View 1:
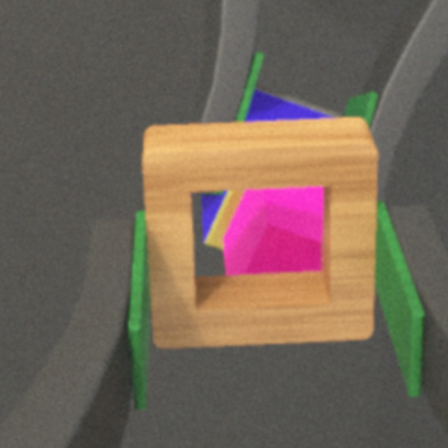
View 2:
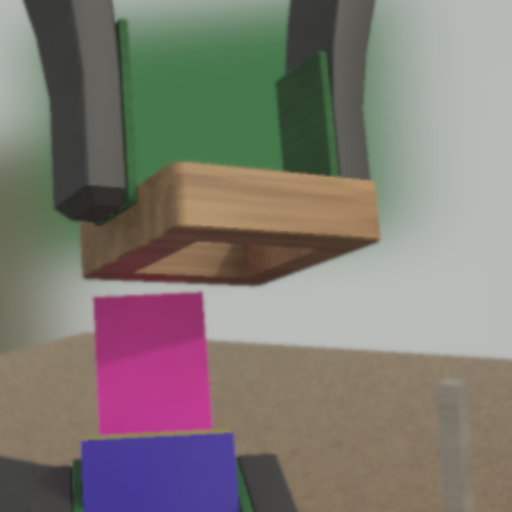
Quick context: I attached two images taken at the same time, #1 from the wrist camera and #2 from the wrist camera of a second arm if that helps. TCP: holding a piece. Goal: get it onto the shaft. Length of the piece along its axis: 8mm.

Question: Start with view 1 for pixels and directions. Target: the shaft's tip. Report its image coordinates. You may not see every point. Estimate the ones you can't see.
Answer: (295, 281)

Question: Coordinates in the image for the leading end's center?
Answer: (257, 218)

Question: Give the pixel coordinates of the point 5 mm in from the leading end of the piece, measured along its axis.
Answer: (260, 236)

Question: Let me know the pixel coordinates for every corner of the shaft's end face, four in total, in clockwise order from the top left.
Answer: (268, 224), (362, 256), (321, 336), (228, 306)

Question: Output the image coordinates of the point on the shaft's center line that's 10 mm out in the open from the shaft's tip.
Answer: (302, 321)

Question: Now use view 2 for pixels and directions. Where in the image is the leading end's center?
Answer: (224, 261)

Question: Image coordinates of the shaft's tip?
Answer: (145, 304)

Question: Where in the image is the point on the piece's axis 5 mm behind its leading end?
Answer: (221, 227)

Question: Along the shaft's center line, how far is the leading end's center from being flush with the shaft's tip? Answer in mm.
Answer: 4 mm

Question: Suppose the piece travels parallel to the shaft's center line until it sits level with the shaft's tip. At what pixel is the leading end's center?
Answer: (226, 287)

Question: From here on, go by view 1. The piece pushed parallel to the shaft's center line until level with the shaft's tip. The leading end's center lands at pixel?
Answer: (255, 205)

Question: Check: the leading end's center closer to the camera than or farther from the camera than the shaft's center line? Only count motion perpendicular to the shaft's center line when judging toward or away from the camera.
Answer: closer

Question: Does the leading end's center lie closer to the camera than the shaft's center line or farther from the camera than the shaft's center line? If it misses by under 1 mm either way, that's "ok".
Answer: closer

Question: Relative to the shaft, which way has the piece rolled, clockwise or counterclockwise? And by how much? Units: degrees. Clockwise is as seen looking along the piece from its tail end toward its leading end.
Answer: 24° counterclockwise

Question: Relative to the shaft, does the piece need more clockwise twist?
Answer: Yes.
